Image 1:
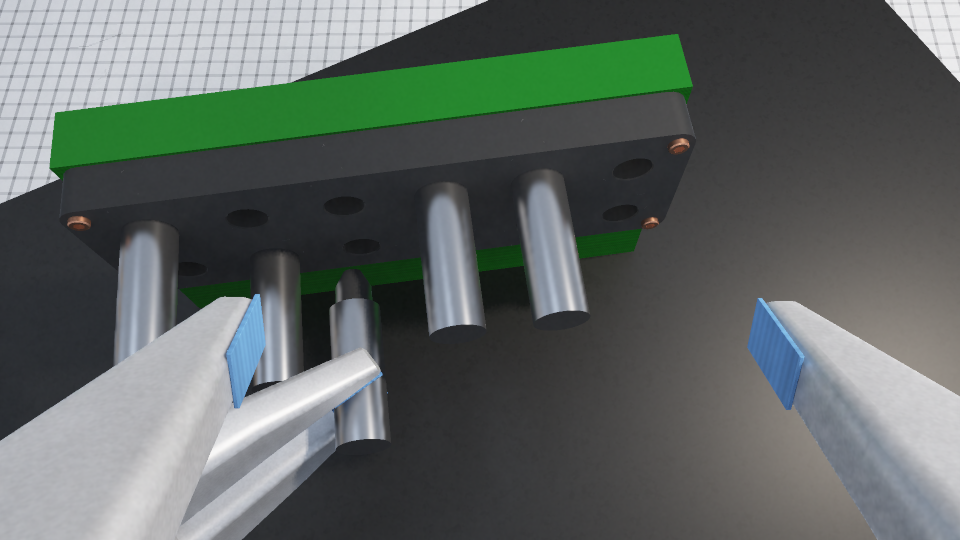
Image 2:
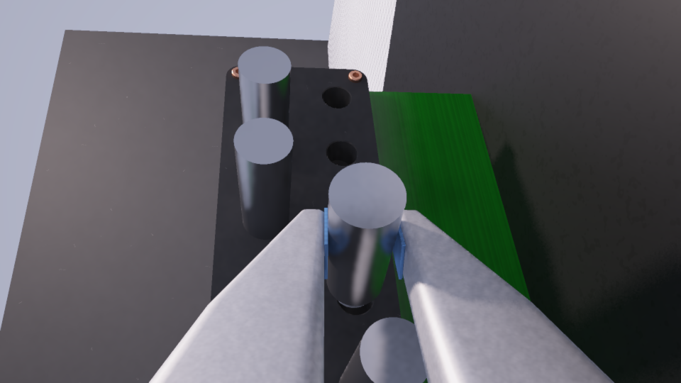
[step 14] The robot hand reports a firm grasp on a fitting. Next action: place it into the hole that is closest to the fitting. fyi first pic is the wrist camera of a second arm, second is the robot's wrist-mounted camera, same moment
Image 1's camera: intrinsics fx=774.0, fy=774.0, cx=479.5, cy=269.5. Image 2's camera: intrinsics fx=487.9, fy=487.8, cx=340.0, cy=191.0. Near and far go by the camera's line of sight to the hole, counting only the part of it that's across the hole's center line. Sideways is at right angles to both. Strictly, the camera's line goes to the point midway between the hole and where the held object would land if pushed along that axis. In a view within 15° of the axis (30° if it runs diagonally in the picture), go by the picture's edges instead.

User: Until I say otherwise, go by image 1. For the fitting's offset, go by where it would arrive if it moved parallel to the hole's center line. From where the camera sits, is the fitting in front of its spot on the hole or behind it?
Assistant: in front
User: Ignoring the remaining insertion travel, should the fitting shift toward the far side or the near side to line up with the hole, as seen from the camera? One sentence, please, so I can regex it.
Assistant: It should shift toward the far side.
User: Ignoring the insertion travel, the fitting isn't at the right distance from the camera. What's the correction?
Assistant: Move it farther from the camera.
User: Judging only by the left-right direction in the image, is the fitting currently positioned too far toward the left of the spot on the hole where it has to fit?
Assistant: Yes
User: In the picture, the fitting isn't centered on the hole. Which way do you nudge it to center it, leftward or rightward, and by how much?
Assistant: Rightward, 3.8 mm
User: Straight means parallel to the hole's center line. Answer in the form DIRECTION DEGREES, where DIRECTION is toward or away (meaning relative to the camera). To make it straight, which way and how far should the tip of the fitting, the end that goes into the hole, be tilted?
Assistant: toward 5
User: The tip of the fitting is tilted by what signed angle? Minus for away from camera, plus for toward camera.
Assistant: -5°
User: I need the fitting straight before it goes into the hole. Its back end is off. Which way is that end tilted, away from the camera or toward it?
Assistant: Toward the camera.
